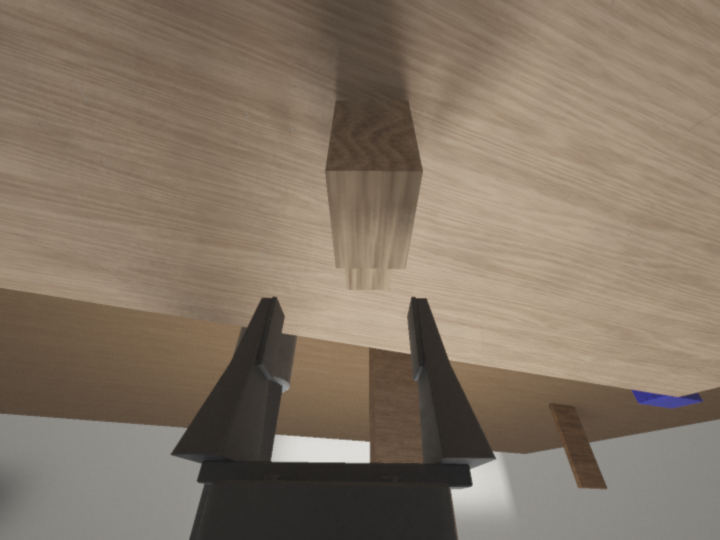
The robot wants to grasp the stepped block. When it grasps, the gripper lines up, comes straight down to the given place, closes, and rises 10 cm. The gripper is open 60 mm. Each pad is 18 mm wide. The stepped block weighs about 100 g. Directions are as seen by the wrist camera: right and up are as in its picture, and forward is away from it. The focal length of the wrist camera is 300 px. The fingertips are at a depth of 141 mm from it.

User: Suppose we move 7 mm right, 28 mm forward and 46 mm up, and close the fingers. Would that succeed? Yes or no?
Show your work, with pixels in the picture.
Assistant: Open fingertips: (306, 219) and (412, 219)
Their height above the table: 31 mm
Way in: clear.
The fingers overlap it by 30 mm from their tips.
Width at the pads: 36 mm
Once gripped, the pads press on it head-on.
Weight: about 100 g
Center of mass: (370, 206), 6 mm horizontally from the middle of where it's gripped
The pads can hold that.
Answer: Yes

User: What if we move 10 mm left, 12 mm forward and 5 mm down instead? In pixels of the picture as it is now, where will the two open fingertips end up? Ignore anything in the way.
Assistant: (268, 314) and (385, 314)

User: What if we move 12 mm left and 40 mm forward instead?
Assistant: (278, 298) and (377, 298)

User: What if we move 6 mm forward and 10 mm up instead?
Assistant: (284, 284) and (406, 284)

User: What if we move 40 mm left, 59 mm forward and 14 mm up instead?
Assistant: (244, 274) and (333, 275)

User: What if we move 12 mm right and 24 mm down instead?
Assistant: (307, 356) and (435, 357)

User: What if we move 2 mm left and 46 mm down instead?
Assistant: (277, 403) and (404, 404)

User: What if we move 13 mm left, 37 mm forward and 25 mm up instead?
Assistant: (275, 257) and (376, 257)
